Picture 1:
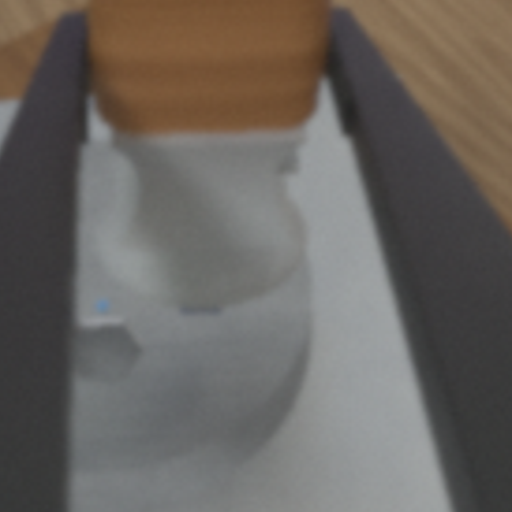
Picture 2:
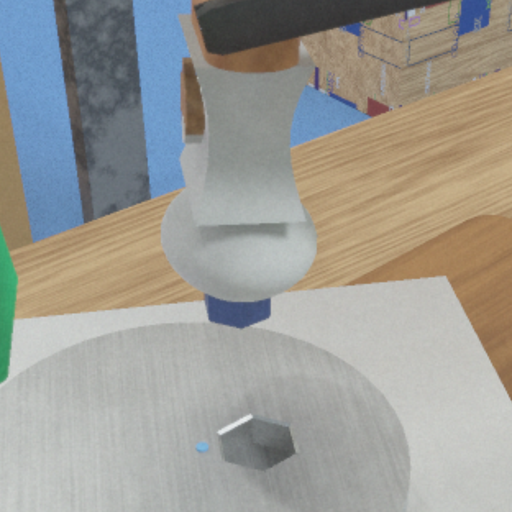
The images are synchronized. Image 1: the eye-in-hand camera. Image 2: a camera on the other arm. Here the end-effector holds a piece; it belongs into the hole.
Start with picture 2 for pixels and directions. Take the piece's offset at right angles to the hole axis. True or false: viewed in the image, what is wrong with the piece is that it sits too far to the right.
False
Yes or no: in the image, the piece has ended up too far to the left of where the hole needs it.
Yes
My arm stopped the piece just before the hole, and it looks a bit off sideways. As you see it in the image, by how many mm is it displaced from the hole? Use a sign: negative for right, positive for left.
+2.6 mm
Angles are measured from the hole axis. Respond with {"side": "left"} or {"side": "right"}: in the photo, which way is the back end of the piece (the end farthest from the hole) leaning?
{"side": "right"}
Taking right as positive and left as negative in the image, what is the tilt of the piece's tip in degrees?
-3°
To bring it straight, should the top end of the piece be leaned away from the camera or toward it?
Lean it 4 degrees toward the camera.
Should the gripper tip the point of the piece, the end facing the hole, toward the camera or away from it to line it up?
Away from it
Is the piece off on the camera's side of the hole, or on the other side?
the other side
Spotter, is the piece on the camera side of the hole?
No
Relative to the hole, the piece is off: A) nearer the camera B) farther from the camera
B
